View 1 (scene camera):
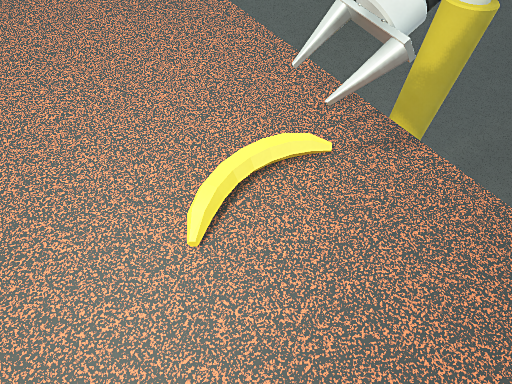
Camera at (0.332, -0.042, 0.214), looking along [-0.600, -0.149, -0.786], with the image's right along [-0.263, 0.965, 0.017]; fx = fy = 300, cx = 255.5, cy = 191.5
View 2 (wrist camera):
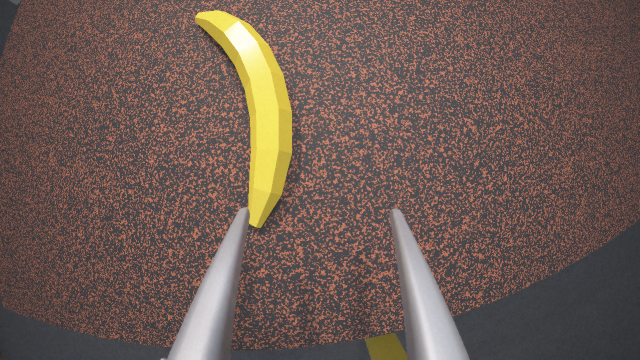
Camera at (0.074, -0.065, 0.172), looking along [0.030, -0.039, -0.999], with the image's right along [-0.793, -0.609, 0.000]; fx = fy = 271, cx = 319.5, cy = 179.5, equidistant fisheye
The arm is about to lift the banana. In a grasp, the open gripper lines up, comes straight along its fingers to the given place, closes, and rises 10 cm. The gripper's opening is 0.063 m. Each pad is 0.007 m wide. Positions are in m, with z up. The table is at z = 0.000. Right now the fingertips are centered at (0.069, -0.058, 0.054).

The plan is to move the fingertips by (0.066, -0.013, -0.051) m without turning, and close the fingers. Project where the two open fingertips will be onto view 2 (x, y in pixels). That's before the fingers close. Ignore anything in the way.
(207, 130) and (299, 128)

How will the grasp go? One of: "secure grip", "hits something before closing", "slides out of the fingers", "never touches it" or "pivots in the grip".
secure grip

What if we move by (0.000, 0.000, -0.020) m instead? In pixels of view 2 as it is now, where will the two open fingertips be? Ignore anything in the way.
(259, 208) and (380, 209)

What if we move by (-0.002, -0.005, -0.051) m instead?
(276, 201) and (376, 201)

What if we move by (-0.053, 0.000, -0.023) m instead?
(340, 269) and (448, 263)

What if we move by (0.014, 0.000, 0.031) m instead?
(196, 191) and (382, 193)

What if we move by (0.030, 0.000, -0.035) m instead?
(226, 175) and (333, 176)

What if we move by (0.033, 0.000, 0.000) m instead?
(197, 167) and (331, 167)
